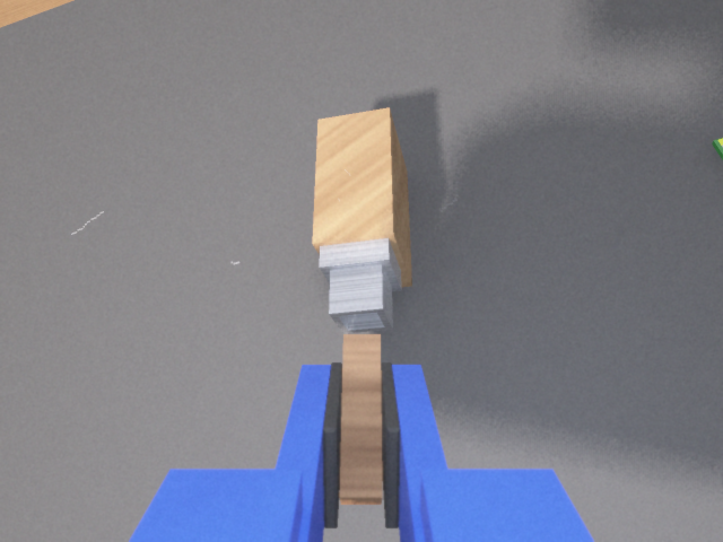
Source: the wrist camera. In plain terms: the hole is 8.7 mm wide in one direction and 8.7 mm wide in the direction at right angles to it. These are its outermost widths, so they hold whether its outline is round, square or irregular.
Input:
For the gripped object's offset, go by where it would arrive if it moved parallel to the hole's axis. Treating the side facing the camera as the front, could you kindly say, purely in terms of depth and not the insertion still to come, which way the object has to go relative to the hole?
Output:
Toward the back
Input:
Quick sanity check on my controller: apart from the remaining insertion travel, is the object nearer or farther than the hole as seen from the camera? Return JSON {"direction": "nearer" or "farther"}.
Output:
{"direction": "nearer"}
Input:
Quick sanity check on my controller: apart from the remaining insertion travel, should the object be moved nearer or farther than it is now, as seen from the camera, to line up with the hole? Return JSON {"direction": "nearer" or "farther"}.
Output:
{"direction": "farther"}
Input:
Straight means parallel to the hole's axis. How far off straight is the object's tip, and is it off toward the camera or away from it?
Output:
3°, away from the camera
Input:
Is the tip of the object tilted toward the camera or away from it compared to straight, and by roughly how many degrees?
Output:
Away from the camera, 3°
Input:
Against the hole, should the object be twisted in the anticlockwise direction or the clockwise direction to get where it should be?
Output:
anticlockwise
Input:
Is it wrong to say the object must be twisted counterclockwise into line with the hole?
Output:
No
